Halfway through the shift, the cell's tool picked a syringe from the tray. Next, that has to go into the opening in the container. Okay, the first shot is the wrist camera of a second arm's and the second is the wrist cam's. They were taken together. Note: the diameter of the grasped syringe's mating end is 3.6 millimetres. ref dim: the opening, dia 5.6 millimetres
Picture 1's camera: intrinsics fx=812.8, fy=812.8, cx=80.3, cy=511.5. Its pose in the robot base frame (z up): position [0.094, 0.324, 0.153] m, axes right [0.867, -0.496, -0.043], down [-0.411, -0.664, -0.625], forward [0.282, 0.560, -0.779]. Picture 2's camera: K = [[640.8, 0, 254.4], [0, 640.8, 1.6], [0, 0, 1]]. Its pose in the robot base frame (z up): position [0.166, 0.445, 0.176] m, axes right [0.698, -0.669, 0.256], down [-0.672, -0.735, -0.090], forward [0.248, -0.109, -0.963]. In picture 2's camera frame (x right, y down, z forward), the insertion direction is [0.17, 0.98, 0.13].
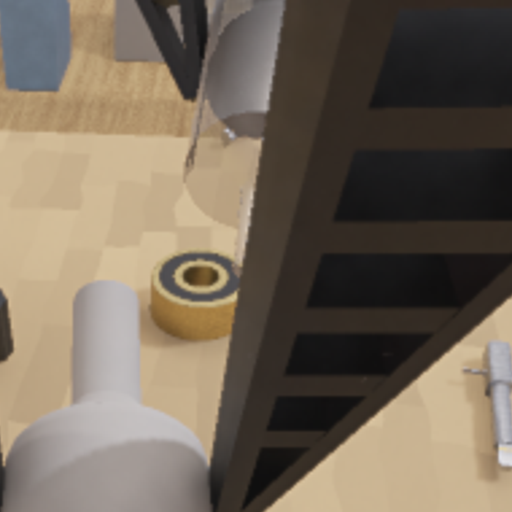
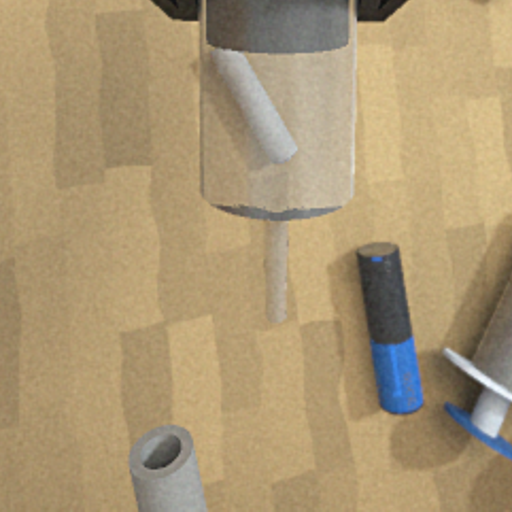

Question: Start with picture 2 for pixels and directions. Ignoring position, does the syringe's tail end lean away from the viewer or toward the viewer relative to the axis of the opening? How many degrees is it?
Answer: 0 degrees

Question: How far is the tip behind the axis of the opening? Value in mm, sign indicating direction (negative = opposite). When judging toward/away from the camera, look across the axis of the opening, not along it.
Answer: 7

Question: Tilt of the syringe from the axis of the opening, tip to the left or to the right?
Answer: Left
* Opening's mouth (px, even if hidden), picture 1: (105, 303)
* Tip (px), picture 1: (243, 270)
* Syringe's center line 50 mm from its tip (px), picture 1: (270, 50)
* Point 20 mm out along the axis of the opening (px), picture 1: (105, 198)
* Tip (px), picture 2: (275, 317)
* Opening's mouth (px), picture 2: (160, 451)
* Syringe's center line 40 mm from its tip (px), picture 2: (277, 43)
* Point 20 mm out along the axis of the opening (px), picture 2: (131, 312)
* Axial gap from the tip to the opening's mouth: 10 mm
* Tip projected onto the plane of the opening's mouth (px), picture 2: (286, 377)
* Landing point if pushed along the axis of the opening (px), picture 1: (249, 323)

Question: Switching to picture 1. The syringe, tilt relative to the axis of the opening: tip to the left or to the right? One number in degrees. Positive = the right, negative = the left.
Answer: -10
